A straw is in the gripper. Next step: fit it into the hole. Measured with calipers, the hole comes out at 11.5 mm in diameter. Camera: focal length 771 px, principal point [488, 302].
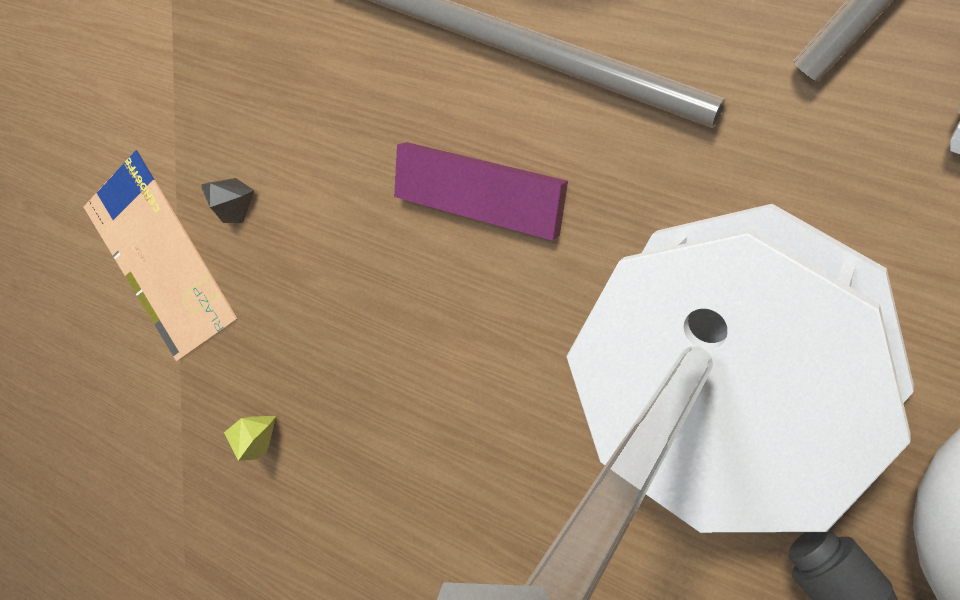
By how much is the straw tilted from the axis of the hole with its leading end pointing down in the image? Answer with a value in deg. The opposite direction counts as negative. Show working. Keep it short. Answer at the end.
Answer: Leading end at [695, 362]
50 mm back along its center line: [645, 445]
If it were straight, that would be at [629, 460]
The difference has a component of 17.7 px up in the image
At about 4.45 px/mm, that's 17.7 / 4.45 = 4.0 mm
Its rear end leans asin(4.0 / 50) = 5° that way, so its leading end points down in the image
=> 5

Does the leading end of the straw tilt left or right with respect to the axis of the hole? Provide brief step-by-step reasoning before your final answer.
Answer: Leading end at [695, 362]
50 mm back along its center line: [645, 445]
If it were straight, that would be at [629, 460]
The difference has a component of 14.4 px right
At about 5.14 px/mm, that's 14.4 / 5.14 = 2.8 mm
Its rear end leans asin(2.8 / 50) = 3° that way, so its leading end points left
=> Left

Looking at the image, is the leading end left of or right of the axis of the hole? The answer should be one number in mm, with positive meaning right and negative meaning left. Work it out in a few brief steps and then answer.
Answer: Leading end at [695, 362], hole at [705, 329]
Gap along the axis ≈ 13.6 mm
Pushed straight in, it lands at [708, 342]
Its miss has a component of 5.0 px right
Scale that way ≈ 3.89 px/mm
Offset = 5.0 / 3.89 = 1.3 mm
=> 1.3
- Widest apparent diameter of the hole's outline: 45 px
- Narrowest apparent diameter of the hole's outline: 40 px
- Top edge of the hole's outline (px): [707, 308]
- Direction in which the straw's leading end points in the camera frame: [0.43, -0.25, 0.87]
